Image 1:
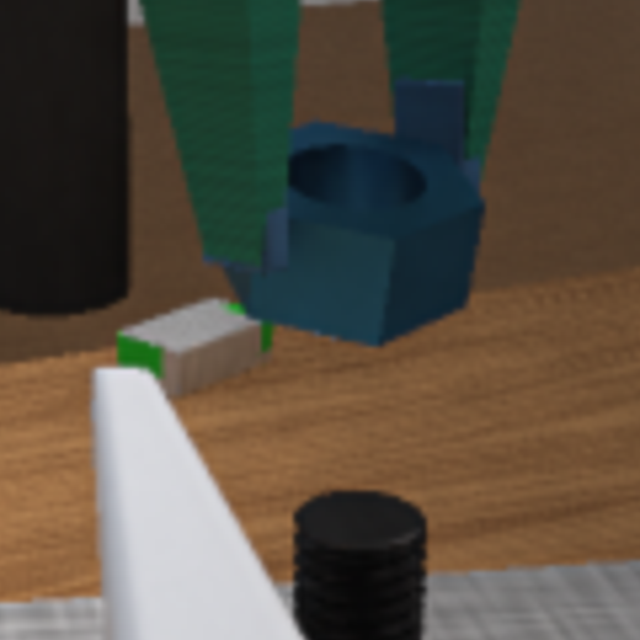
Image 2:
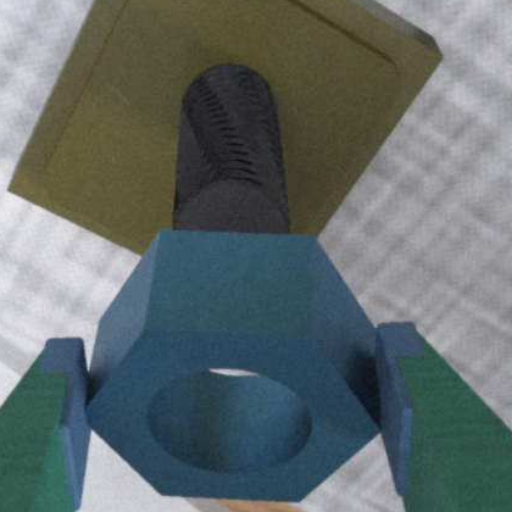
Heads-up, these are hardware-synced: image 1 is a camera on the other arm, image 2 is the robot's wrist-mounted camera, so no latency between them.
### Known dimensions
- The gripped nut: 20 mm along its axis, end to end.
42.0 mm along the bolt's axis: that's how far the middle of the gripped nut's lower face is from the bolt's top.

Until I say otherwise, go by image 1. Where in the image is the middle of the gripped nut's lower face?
(338, 281)
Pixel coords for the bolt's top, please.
(360, 515)
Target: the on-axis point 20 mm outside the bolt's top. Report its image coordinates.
(363, 410)
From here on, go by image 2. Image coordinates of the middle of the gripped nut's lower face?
(237, 325)
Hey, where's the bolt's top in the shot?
(231, 236)
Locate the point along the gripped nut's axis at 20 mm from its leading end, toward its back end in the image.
(229, 422)
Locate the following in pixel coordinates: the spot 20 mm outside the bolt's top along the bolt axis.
(231, 290)
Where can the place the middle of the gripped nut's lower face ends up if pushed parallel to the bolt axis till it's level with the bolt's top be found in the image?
(235, 203)
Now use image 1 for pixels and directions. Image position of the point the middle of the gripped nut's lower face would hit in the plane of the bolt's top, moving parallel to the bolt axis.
(333, 501)
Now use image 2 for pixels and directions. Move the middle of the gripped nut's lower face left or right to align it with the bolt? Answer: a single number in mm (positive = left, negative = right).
0.9
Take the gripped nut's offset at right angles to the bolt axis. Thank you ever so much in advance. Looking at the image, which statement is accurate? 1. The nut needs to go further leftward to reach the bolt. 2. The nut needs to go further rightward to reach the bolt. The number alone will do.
1
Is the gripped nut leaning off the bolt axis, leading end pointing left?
no
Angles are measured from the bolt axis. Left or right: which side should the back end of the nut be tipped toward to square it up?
Right
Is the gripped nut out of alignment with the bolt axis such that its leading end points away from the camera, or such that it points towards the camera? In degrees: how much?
towards, 11.9°
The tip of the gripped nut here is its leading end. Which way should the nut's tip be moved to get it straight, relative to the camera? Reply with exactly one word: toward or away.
away
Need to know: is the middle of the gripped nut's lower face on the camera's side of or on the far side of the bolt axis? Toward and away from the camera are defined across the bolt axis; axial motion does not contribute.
camera's side
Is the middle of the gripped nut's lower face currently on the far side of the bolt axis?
no
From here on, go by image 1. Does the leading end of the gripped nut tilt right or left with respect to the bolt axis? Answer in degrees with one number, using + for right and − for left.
-6.1
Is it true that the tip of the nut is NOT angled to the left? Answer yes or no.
no
